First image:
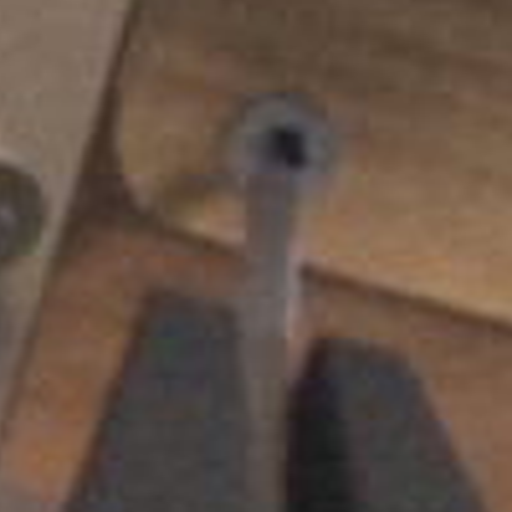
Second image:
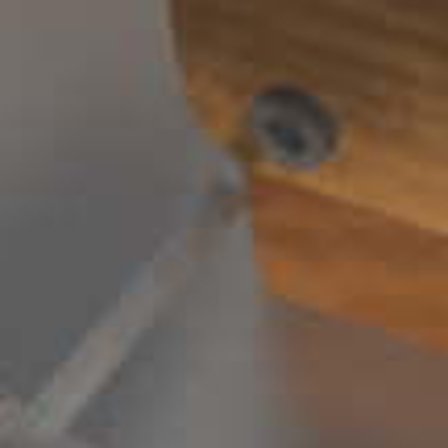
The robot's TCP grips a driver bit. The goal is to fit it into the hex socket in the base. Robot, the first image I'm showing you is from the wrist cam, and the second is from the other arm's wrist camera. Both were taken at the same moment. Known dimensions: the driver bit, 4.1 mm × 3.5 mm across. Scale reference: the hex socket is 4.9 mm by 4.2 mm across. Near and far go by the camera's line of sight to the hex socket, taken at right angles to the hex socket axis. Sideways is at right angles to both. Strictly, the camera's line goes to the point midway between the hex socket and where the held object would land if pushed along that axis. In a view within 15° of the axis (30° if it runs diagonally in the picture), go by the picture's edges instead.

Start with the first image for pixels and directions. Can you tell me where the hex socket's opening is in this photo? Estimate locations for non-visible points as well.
(281, 152)
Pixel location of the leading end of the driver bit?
(273, 185)
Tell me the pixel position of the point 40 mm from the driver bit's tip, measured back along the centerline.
(259, 413)
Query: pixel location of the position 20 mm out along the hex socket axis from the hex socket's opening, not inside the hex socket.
(290, 245)
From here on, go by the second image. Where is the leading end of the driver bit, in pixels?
(230, 195)
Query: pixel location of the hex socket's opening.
(284, 137)
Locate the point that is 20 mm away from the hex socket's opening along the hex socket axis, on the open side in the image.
(175, 286)
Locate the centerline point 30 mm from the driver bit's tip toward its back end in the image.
(35, 431)
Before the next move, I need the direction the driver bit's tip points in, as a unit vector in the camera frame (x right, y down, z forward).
[0.42, -0.57, 0.71]
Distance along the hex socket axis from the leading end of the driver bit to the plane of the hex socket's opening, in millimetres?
9 mm
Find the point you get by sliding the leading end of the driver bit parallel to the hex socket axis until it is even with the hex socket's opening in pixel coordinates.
(275, 133)
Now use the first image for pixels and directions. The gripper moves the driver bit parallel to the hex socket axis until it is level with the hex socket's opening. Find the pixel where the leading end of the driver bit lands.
(270, 147)
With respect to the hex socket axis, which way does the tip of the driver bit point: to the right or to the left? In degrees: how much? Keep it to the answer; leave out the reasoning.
right, 3 degrees
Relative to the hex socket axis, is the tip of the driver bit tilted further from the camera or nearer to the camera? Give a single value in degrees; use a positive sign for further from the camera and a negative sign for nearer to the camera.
1
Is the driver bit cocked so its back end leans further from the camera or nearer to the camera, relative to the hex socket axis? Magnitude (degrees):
nearer, 1 degree
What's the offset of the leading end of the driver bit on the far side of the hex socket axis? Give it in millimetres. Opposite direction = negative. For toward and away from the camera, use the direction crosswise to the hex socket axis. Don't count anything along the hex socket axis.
0
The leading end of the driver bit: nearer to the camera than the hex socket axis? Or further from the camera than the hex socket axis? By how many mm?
0 mm
